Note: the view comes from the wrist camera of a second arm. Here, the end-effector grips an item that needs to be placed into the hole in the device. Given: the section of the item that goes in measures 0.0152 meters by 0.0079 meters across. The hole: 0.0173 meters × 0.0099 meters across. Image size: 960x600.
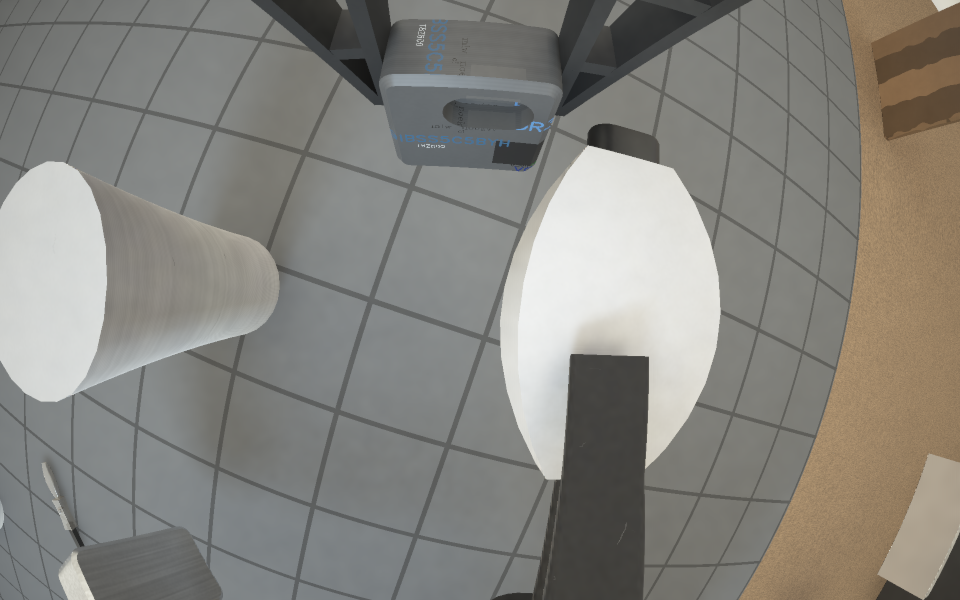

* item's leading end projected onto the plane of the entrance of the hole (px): (623, 132)
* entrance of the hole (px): (488, 114)
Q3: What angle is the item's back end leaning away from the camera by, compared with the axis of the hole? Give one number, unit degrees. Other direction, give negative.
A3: 6
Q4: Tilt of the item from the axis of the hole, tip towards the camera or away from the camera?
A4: towards
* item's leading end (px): (624, 136)
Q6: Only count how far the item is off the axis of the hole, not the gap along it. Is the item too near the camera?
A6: No
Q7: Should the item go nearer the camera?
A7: Yes
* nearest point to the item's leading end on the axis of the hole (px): (488, 119)
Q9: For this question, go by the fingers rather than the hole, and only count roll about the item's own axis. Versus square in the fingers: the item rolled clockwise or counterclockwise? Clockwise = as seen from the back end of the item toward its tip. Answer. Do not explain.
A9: clockwise
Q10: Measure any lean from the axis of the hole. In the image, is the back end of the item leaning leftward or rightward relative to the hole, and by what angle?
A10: Leftward, 6°
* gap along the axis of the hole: 0.10 cm
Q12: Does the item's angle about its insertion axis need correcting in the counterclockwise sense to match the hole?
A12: Yes.
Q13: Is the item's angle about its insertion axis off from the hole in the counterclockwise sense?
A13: No.
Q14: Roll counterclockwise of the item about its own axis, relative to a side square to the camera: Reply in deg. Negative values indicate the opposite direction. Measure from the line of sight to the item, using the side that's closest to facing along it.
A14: -25
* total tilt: 9°
